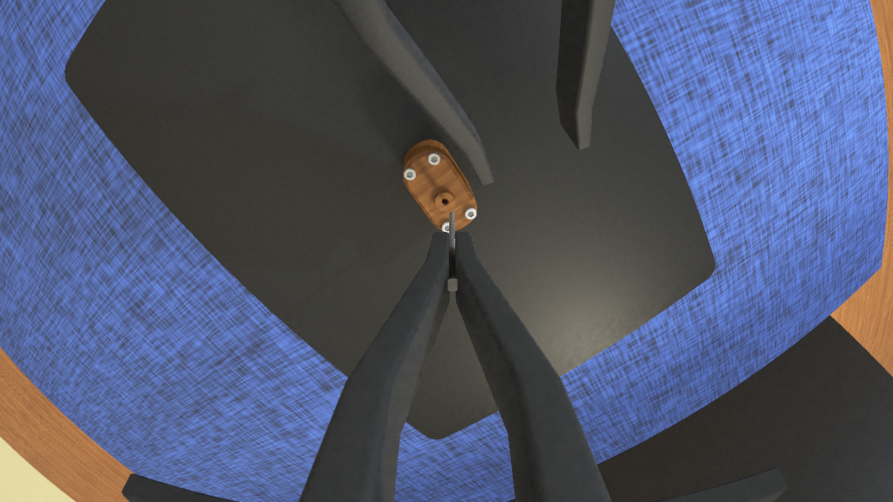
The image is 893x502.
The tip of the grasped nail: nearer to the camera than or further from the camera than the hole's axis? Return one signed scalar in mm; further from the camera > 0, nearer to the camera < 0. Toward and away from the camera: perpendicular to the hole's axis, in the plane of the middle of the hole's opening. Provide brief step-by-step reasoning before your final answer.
Leading end at [451, 211], hole at [444, 202]
Gap along the axis ≈ 1.4 mm
Pushed straight in, it lands at [451, 210]
Its miss has a component of 9.0 px further from the camera
Scale that way ≈ 1.93 px/mm
Offset = 9.0 / 1.93 = 4.7 mm
Answer: +4.7
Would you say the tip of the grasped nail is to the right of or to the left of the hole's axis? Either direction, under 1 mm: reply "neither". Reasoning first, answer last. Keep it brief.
Leading end at [451, 211], hole at [444, 202]
Gap along the axis ≈ 1.4 mm
Pushed straight in, it lands at [451, 210]
Its miss has a component of 5.1 px to the right
Scale that way ≈ 2.08 px/mm
Offset = 5.1 / 2.08 = 2.5 mm
Answer: Right
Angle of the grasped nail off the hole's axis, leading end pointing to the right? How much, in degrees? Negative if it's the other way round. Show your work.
Leading end at [451, 211]
50 mm back along its center line: [452, 263]
If it were straight, that would be at [461, 261]
The difference has a component of 9.4 px to the left
At about 2.69 px/mm, that's 9.4 / 2.69 = 3.5 mm
Its back end leans asin(3.5 / 50) = 4° that way, so its leading end points to the right
Answer: +4
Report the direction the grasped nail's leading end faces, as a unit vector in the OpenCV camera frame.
[0.01, -0.47, 0.88]
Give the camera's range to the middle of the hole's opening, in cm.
19.9 cm
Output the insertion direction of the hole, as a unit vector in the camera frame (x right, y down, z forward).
[-0.06, -0.46, 0.89]
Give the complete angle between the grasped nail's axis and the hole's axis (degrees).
4 deg
